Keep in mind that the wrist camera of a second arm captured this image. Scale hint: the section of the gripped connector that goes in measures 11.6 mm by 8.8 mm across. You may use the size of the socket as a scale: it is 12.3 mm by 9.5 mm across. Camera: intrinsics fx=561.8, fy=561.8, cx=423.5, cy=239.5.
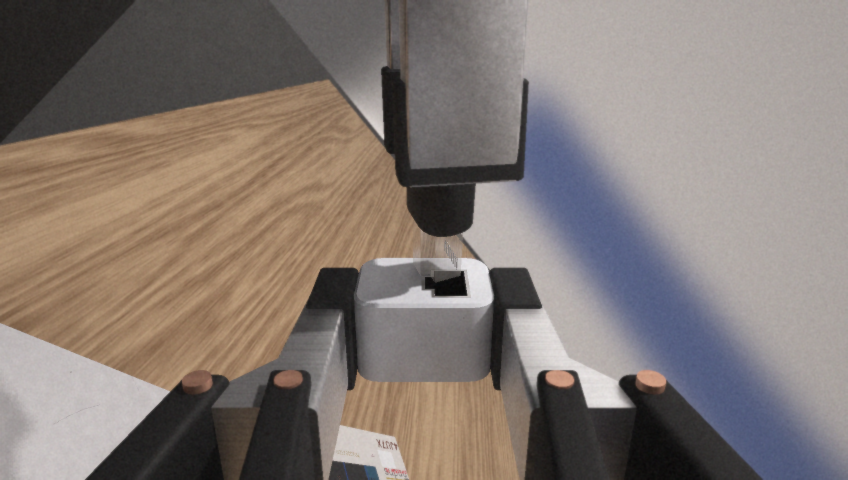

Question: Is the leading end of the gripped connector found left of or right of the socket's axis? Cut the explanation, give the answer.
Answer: Left
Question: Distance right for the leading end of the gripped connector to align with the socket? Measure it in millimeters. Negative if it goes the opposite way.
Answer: +2.9
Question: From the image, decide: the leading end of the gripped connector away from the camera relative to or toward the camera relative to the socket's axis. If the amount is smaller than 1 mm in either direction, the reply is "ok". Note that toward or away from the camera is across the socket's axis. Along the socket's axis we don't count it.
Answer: Away
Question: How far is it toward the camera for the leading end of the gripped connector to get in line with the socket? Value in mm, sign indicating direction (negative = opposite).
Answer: +5.9
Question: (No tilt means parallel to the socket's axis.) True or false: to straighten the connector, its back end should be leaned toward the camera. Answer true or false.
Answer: false
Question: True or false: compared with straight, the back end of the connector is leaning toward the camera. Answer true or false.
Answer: true
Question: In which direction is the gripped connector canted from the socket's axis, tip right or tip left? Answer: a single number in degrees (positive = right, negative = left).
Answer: -0.8
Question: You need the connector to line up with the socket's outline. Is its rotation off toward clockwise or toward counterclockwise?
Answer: It's off toward counterclockwise.
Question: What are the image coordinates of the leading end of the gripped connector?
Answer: (438, 264)
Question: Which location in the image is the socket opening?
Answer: (450, 283)
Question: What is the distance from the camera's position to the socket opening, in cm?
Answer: 13.1 cm
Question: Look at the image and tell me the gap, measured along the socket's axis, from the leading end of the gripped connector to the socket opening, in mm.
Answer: 1.8 mm
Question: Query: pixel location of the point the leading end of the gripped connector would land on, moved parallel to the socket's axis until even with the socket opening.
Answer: (438, 271)
